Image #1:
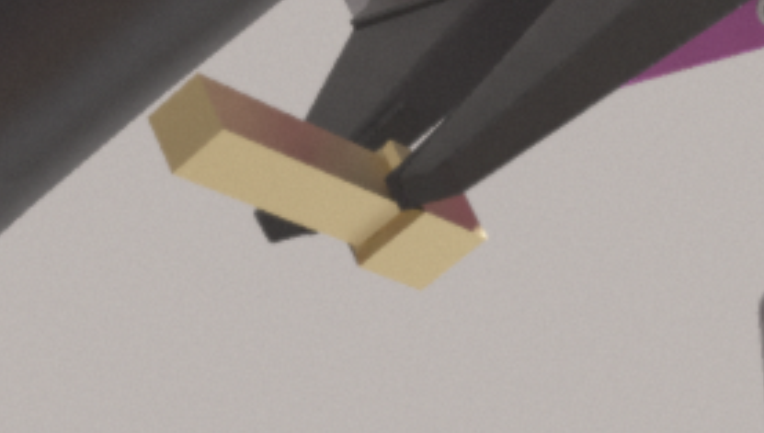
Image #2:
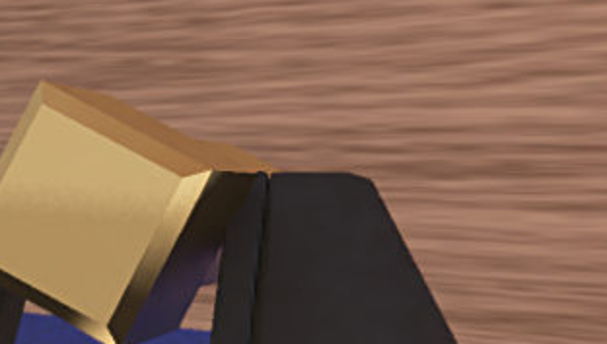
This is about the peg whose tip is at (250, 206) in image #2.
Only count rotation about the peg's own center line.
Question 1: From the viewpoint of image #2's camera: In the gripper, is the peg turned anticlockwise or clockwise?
clockwise
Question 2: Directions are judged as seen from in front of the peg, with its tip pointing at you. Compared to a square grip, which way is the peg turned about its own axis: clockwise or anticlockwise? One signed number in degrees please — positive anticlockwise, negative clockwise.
+27
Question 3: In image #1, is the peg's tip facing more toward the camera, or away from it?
toward
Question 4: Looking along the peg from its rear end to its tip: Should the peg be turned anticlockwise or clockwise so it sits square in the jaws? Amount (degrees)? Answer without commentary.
anticlockwise, 27°
